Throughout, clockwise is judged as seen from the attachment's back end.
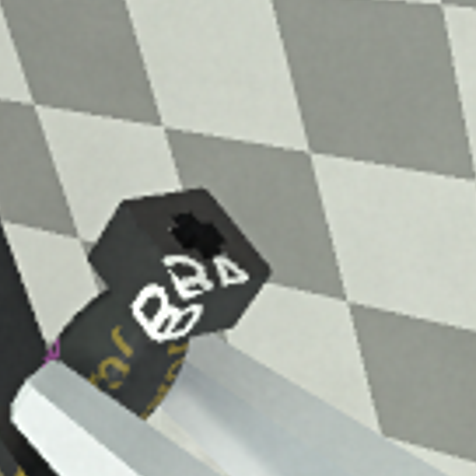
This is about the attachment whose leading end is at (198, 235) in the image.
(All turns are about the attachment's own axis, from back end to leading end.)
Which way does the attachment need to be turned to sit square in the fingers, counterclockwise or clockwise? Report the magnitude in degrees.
clockwise, 20 deg

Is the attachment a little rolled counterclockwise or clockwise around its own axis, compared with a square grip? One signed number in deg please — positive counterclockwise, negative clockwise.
20
